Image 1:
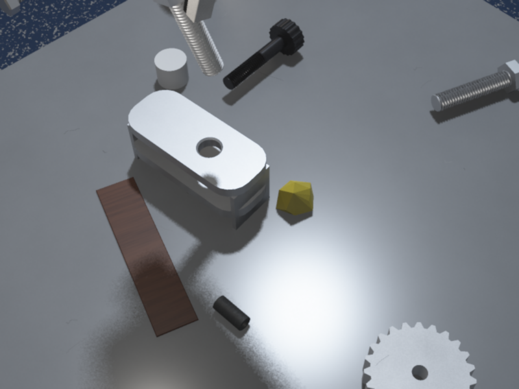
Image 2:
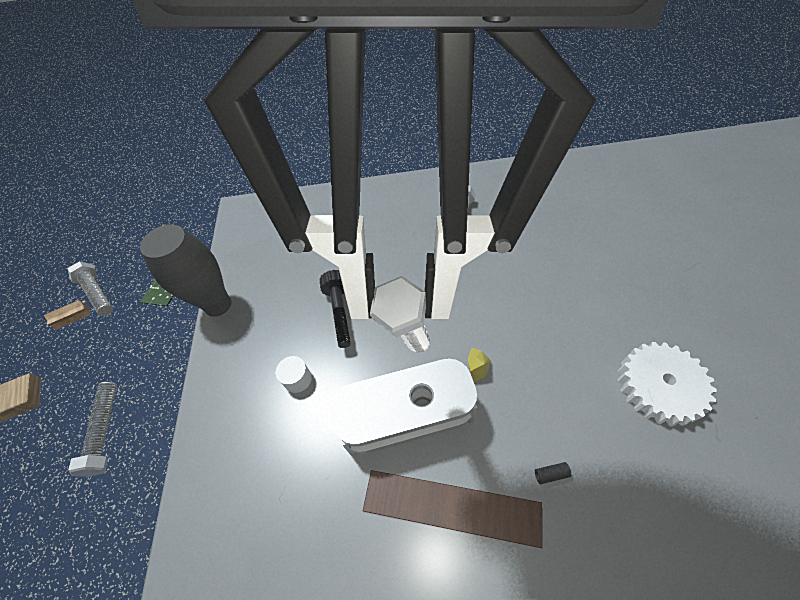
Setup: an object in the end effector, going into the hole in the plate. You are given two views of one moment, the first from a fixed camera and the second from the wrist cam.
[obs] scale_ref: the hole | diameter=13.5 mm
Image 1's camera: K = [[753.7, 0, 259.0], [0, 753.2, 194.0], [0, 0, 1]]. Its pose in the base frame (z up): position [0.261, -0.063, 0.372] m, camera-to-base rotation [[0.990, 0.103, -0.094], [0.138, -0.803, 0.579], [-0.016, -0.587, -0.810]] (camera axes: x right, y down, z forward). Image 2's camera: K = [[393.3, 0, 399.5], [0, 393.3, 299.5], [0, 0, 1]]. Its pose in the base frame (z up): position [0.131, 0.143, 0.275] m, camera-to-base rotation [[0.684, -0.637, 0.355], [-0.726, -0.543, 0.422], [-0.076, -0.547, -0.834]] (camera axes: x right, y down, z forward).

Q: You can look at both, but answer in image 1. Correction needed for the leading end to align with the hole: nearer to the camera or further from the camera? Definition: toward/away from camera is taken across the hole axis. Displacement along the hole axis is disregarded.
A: nearer
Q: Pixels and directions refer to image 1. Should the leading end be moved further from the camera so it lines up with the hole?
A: no
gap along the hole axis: 59.3 mm
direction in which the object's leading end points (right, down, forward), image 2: [0.17, 0.32, 0.93]
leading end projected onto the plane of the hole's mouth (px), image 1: x=219, y=142
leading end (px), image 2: x=418, y=341
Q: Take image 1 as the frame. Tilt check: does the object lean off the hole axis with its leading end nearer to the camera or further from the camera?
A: further
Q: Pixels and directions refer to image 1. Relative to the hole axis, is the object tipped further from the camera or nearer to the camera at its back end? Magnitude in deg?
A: nearer, 2.3°
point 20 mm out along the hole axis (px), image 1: x=206, y=124
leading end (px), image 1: x=213, y=68
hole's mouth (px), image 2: x=421, y=395
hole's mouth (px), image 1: x=209, y=147
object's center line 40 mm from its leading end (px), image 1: x=185, y=12
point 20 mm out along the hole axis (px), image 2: x=420, y=383
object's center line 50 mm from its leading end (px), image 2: x=402, y=313
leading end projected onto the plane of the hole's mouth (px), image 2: x=421, y=384
